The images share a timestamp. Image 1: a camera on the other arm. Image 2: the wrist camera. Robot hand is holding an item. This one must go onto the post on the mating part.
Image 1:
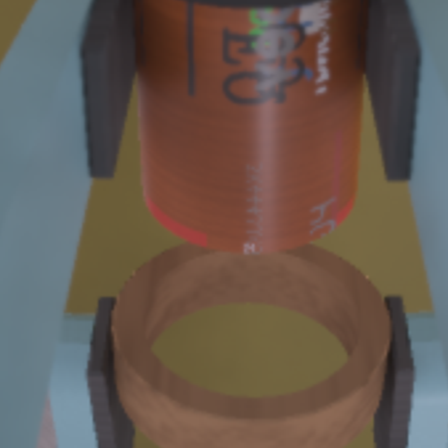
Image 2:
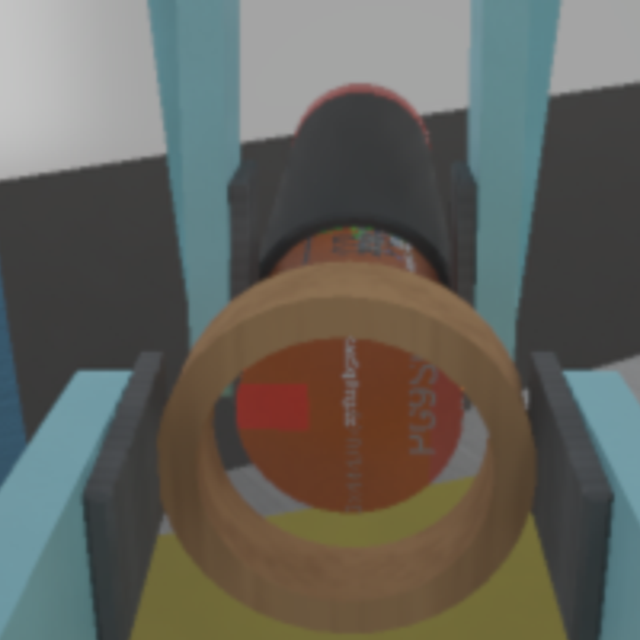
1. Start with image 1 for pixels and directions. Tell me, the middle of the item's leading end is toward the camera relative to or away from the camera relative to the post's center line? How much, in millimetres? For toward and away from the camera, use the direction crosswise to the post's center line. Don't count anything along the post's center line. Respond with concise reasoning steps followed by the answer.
Image 1: leading end at (251, 318), post at (249, 184)
Image 2: leading end at (350, 428), post at (349, 413)
Let g be the gap along the axis, d the offset away from image 1's camera, and s the offset to the right in image 1
s ≈ 0.3 mm
In image 1 it looks 16.1 mm out along the axis: 0.79 g - 0.61 d = 16.1
In image 2 it looks 1.4 mm out along the axis: 0.41 g + 0.91 d - 0.04 s = 1.4
Solving: g = 16.0 mm, d = -5.7 mm
Answer: Toward, 5.7 mm
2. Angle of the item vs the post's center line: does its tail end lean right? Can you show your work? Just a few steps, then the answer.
Leading end at (251, 318)
10 mm back along its center line: (249, 373)
If it were straight, that would be at (251, 373)
The difference has a component of 2.4 px left
At about 8.31 px/mm, that's 2.4 / 8.31 = 0.3 mm
Its tail end leans asin(0.3 / 10) = 2° that way, so its leading end points right
Answer: No
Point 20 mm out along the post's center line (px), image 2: (346, 504)
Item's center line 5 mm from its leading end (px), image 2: (347, 452)
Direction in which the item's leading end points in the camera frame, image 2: [0.02, -0.21, 0.98]
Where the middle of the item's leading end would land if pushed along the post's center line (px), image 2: (352, 363)
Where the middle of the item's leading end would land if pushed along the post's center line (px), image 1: (252, 215)
